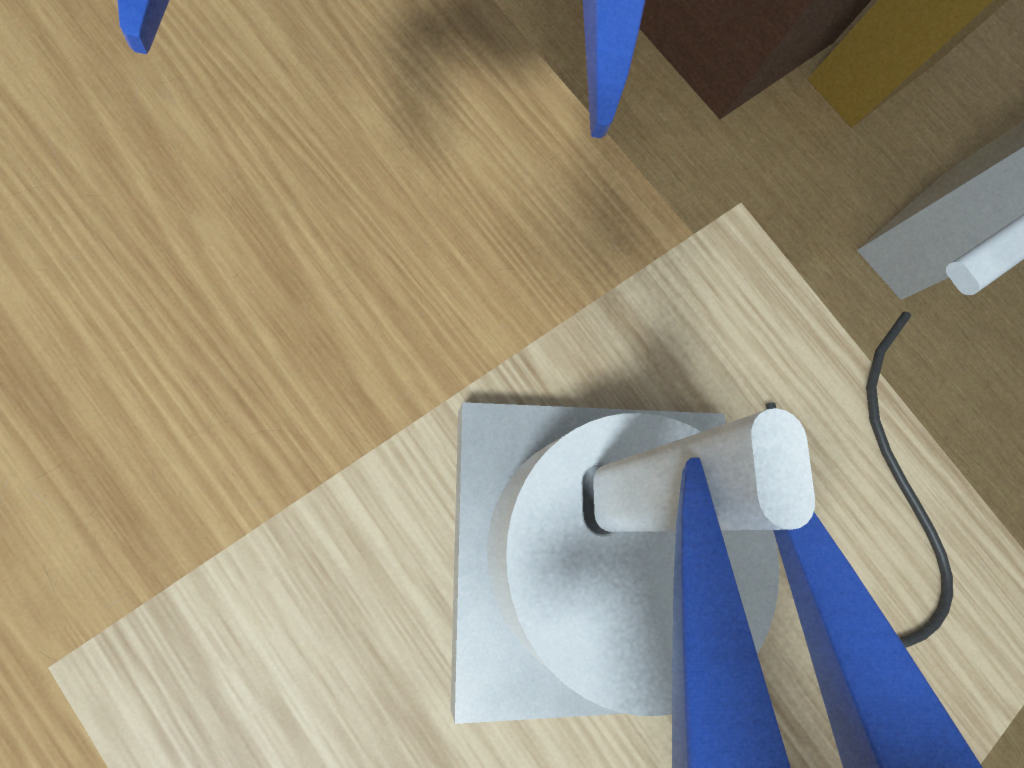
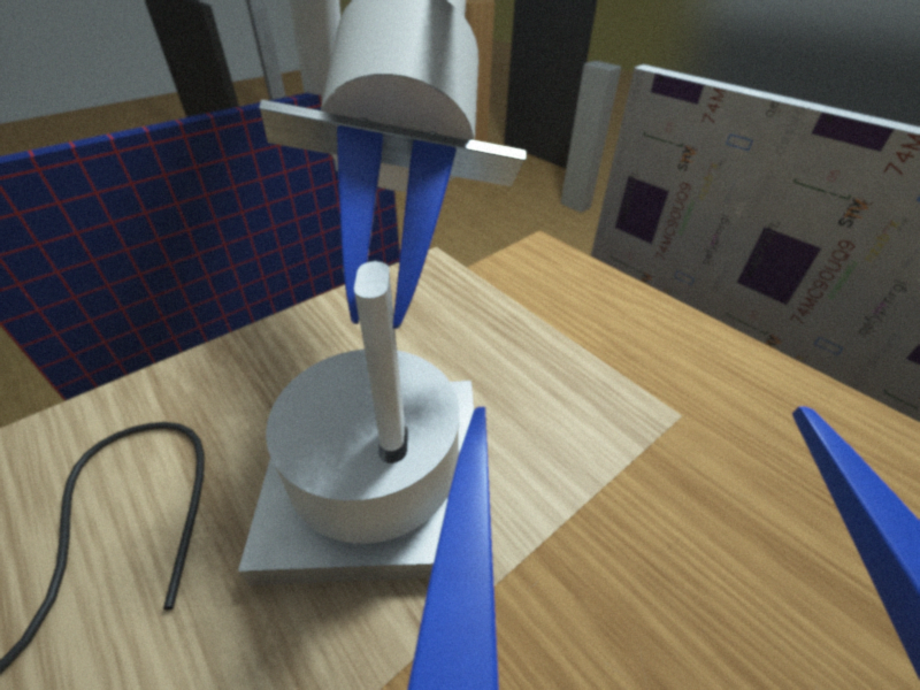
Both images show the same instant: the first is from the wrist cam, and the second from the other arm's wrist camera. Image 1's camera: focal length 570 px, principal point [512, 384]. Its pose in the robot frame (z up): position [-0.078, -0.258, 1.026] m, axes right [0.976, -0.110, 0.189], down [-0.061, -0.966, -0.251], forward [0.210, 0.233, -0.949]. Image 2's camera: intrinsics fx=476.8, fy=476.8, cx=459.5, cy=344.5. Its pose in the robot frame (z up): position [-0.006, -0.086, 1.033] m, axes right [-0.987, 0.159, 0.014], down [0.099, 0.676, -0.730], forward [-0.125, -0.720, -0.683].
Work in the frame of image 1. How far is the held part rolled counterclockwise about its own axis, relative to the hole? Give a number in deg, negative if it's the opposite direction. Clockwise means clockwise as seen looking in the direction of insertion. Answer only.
0

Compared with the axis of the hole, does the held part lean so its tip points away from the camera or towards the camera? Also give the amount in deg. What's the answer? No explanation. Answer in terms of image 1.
0°

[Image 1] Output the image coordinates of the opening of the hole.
[602, 498]

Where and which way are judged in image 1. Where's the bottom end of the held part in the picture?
[610, 497]

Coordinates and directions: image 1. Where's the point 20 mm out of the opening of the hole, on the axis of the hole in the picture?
[620, 495]

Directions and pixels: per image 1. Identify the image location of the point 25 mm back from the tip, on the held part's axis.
[635, 493]

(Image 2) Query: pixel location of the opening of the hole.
[393, 441]

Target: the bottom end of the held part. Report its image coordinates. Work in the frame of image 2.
[392, 431]

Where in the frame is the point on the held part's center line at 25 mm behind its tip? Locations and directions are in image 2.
[388, 403]

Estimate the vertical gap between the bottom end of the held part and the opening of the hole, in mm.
9.6

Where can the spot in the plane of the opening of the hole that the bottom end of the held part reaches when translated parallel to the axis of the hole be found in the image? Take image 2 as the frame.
[393, 441]

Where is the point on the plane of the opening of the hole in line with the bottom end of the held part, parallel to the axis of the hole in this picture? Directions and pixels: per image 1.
[602, 499]
